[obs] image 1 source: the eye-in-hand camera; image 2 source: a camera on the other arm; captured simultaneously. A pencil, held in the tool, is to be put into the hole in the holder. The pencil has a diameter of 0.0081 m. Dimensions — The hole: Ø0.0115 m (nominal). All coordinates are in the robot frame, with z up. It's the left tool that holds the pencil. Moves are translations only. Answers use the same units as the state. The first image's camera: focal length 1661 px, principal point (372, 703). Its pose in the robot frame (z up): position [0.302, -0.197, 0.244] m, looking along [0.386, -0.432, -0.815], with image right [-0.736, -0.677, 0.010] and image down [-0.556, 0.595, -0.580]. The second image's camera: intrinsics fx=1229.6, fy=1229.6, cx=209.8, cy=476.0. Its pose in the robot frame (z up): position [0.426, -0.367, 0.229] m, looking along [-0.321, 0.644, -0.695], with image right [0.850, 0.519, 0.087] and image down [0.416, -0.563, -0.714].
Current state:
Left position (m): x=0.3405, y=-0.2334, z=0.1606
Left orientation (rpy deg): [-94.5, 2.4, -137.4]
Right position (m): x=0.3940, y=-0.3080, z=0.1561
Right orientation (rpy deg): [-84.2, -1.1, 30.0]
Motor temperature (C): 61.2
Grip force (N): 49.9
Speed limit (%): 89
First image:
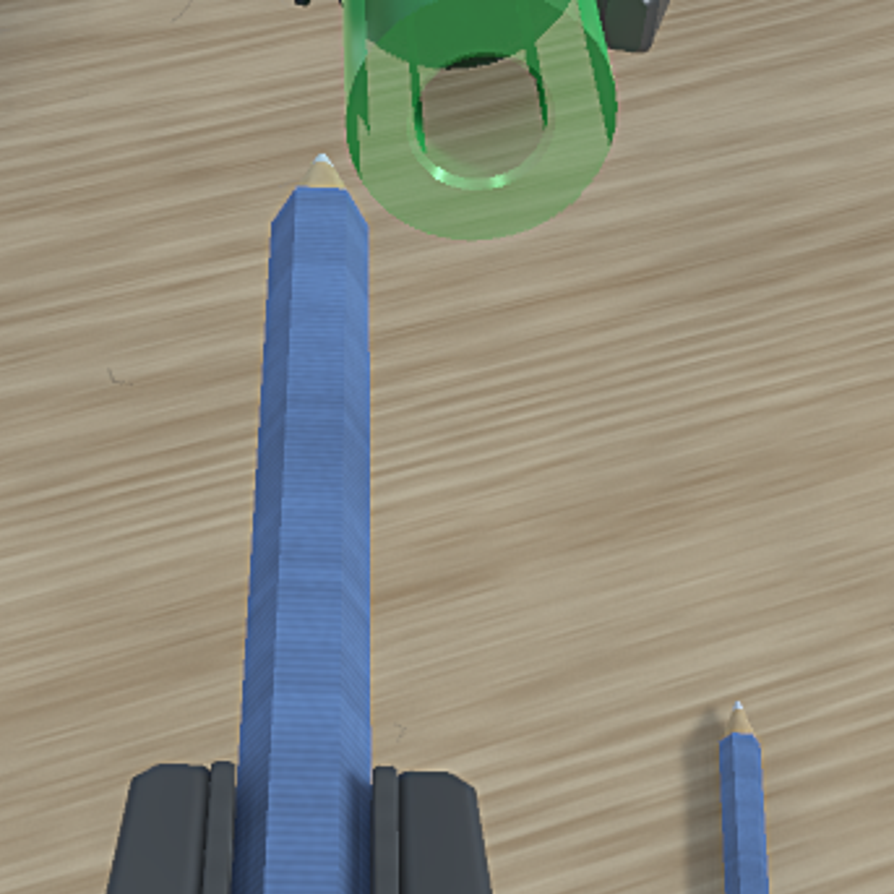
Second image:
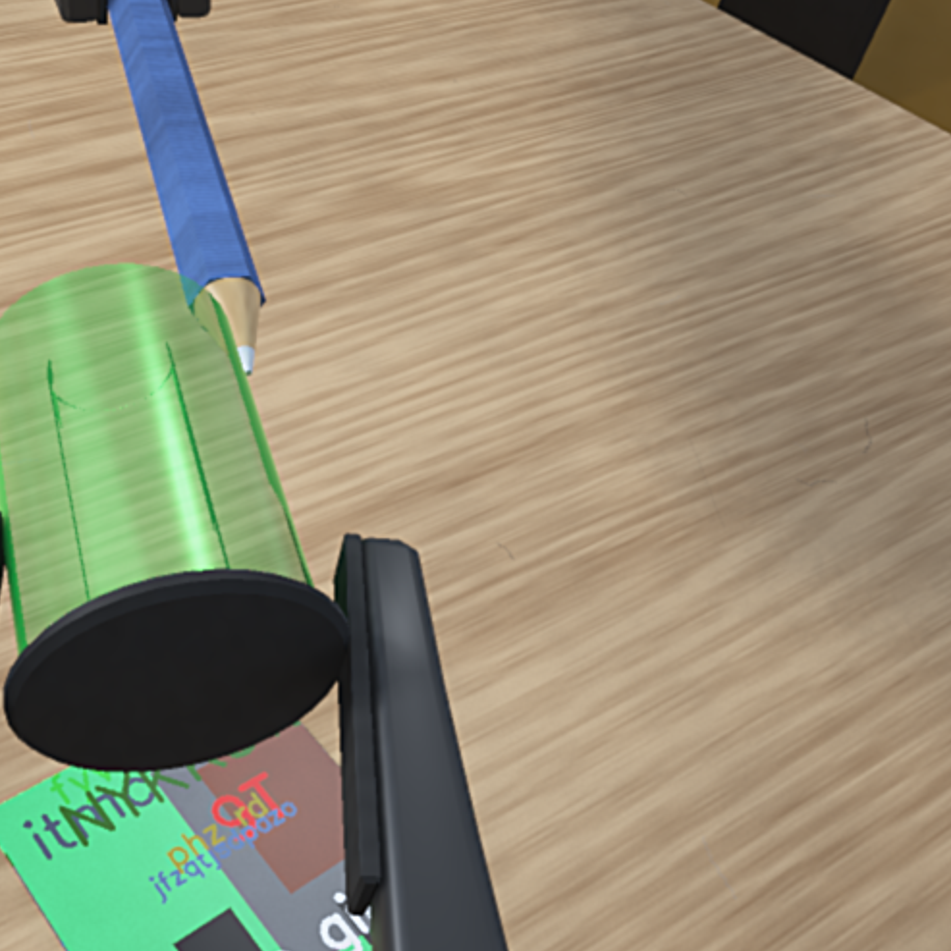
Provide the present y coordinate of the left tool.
-0.2334
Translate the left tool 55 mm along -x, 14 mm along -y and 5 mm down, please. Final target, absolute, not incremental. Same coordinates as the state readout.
x=0.2855, y=-0.2474, z=0.1556
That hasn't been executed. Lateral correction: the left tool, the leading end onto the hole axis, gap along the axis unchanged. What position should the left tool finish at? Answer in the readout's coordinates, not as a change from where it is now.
x=0.3309, y=-0.2431, z=0.1636
